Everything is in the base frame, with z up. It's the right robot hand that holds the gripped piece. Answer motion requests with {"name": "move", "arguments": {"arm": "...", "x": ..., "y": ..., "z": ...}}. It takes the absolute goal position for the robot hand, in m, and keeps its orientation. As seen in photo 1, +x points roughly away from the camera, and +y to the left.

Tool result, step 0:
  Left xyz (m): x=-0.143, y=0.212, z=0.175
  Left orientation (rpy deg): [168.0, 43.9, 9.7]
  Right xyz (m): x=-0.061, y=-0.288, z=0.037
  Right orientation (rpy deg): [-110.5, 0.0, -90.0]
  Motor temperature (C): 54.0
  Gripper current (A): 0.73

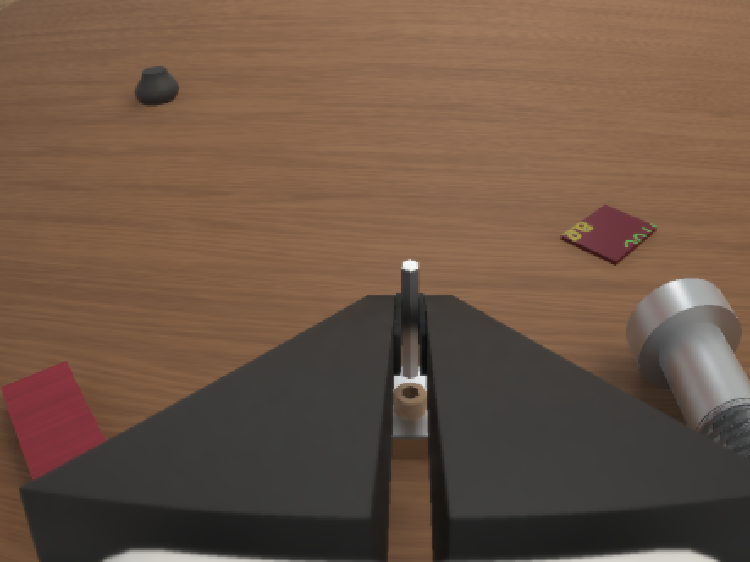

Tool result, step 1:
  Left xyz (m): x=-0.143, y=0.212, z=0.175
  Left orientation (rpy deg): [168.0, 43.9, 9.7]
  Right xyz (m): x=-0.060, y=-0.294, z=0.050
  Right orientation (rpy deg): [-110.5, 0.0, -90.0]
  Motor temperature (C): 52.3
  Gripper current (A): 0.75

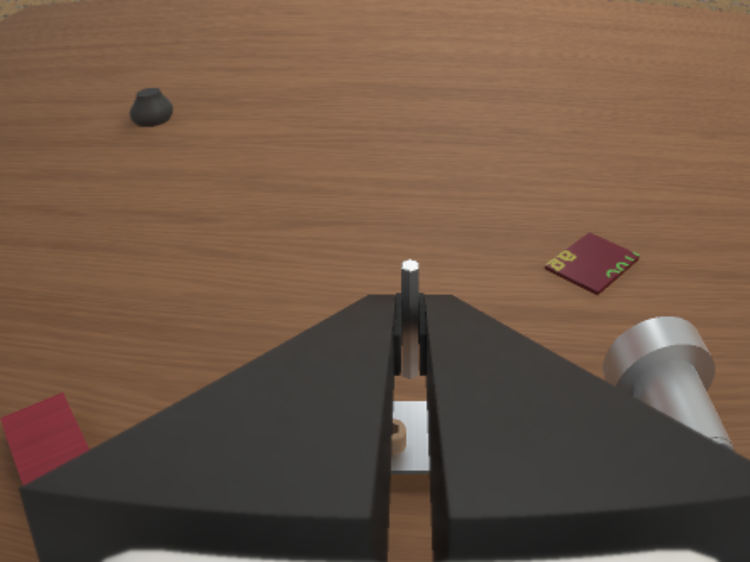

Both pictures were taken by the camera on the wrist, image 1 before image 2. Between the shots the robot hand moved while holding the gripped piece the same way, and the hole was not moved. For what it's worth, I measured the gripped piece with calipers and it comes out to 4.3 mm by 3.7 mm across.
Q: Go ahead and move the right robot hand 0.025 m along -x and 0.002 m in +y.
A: {"name": "move", "arguments": {"arm": "right", "x": -0.085, "y": -0.292, "z": 0.050}}
